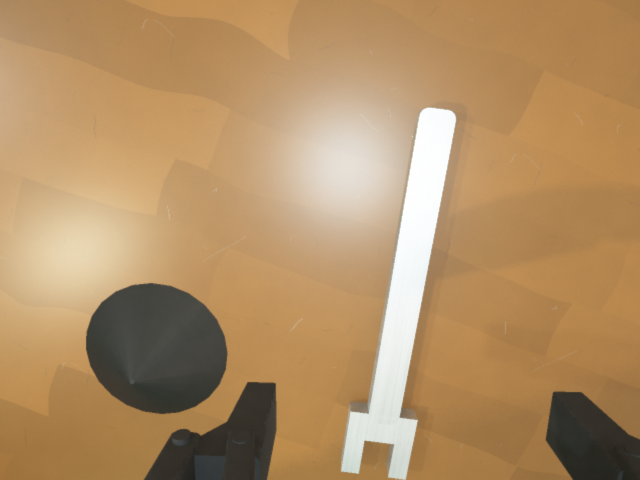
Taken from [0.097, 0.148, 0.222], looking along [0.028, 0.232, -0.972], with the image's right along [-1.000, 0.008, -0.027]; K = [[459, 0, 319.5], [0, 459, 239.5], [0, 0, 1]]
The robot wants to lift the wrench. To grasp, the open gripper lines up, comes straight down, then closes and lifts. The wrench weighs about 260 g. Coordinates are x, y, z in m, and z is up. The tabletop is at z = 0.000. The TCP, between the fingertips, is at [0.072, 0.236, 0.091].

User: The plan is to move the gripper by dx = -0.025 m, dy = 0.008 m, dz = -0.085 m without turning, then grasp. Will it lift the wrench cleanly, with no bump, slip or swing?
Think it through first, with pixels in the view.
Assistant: Open fingertips: [345, 323] and [519, 327]
Their height above the table: 0.006 m
Way in: clear.
The fingers overlap it by 0.003 m from their tips.
Width at the pads: 0.015 m
Once gripped, the pads press on it head-on.
Weight: about 260 g
Center of mass: [398, 323], 0.000 m horizontally from the middle of where it's gripped
The pads can hold that.
Answer: Yes.

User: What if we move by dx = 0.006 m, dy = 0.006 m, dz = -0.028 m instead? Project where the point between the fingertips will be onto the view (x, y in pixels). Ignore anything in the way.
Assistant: [382, 382]

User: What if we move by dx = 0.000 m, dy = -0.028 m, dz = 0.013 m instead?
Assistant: [423, 350]

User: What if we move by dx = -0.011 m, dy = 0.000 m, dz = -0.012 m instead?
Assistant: [439, 392]

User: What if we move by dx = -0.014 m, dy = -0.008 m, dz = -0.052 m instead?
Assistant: [425, 322]

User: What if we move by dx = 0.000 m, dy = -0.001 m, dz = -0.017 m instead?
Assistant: [403, 381]

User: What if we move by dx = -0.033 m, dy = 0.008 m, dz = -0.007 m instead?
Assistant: [505, 422]
